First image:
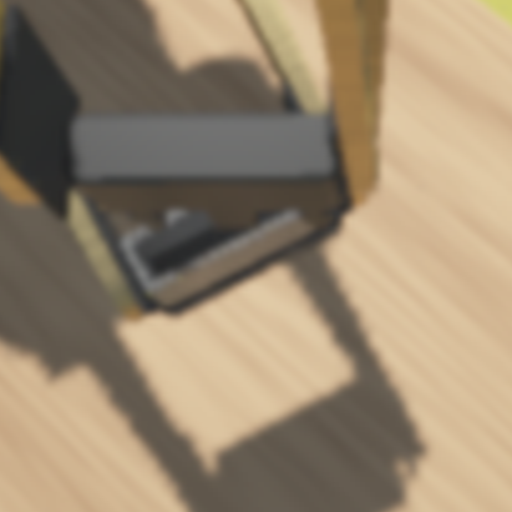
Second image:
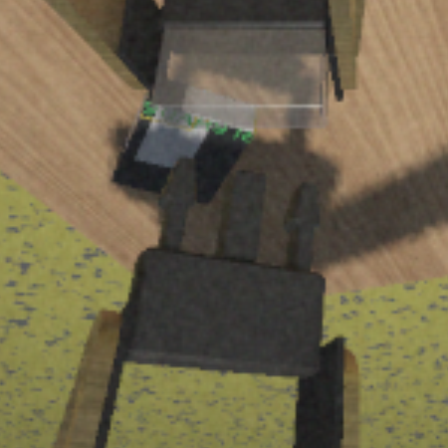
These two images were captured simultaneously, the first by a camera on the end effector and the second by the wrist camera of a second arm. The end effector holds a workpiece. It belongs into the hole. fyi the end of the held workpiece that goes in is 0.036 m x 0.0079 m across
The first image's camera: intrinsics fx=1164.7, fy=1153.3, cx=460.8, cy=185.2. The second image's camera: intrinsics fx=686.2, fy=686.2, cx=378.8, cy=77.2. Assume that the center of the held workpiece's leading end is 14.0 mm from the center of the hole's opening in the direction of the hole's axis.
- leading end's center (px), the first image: [238, 207]
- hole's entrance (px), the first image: [229, 217]
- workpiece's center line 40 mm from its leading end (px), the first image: [204, 148]
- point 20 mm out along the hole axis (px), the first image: [218, 195]
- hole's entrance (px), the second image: [241, 117]
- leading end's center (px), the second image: [246, 176]
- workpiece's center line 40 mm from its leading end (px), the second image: [221, 363]
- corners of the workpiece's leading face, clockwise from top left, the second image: [180, 155], [317, 185], [304, 195], [171, 168]
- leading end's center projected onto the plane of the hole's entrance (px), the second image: [251, 121]
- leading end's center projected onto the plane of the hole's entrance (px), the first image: [244, 222]
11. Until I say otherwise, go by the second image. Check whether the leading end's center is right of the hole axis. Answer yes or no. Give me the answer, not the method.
yes
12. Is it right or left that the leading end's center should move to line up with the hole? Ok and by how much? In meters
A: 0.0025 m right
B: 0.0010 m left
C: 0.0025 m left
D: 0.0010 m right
C
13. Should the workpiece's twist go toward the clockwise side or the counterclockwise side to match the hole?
counterclockwise
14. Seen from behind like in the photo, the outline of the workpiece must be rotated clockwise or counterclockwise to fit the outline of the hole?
counterclockwise
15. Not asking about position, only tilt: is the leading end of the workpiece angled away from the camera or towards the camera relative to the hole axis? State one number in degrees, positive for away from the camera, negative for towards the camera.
2
